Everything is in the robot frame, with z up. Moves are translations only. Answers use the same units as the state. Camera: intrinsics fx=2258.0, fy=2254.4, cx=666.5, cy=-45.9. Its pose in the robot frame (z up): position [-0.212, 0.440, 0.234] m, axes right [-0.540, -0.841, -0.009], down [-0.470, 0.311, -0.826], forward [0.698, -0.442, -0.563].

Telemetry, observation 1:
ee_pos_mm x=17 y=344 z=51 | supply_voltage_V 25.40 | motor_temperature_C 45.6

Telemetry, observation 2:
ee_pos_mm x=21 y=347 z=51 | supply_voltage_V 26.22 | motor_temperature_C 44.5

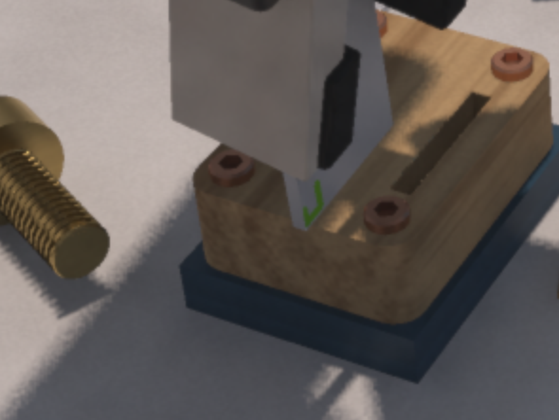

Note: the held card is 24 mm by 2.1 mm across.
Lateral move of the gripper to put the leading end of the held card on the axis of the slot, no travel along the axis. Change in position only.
x=9 y=-20 z=0

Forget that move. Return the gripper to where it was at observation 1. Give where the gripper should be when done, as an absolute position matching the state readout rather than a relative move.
x=17 y=344 z=51

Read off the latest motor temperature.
44.5 C

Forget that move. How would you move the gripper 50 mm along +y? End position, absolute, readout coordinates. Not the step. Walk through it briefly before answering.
Now at x=21 y=347 z=51
Move by x=0 y=50 z=0
x: 21 + 0 = 21
y: 347 + 50 = 397
z: 51 + 0 = 51
Final answer: x=21 y=397 z=51
